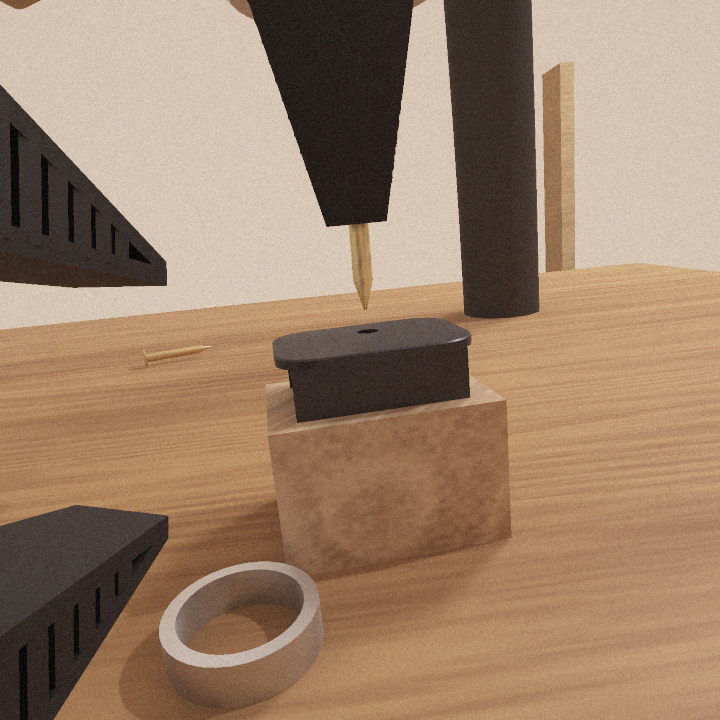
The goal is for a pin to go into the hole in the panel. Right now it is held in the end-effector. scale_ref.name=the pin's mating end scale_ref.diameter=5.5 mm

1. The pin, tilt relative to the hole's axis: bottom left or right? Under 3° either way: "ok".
ok
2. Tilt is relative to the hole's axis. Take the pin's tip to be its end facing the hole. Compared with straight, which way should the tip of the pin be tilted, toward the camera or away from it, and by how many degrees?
Away from the camera, 13°
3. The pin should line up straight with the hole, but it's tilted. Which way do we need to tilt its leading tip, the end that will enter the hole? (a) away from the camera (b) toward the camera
a
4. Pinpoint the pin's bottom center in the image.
(365, 309)
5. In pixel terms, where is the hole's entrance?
(367, 331)
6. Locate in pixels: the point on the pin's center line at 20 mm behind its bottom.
(359, 238)
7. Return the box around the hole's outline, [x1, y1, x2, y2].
[356, 329, 378, 333]
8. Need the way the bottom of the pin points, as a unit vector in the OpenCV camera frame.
[0.08, 1.00, 0.01]
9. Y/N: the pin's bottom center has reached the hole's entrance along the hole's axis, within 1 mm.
no
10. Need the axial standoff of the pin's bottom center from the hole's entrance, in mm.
6.1 mm
